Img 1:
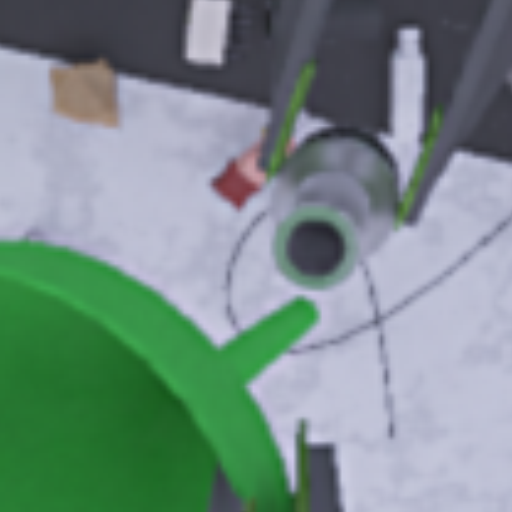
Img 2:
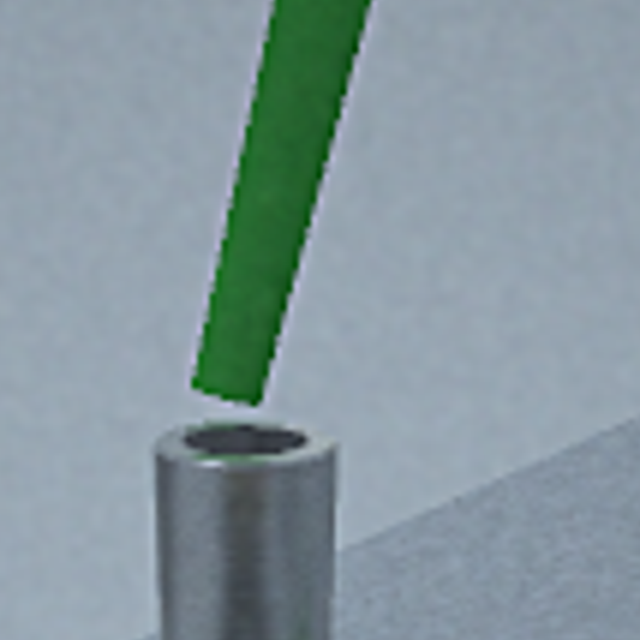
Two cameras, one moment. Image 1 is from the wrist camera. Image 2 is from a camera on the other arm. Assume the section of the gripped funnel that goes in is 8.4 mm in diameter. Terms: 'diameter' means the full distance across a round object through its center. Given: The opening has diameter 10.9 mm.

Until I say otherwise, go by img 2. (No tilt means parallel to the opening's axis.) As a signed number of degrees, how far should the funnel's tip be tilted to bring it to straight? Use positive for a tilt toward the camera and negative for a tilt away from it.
-4°
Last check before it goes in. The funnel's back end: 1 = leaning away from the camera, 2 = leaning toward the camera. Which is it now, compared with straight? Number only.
1
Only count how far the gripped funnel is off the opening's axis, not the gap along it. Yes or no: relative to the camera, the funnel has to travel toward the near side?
Yes
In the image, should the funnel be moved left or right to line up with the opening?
Right
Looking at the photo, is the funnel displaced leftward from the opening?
Yes
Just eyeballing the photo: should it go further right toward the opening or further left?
It should go further right.
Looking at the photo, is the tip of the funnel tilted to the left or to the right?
To the left.
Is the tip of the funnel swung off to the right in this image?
No.
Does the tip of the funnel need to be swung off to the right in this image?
Yes.
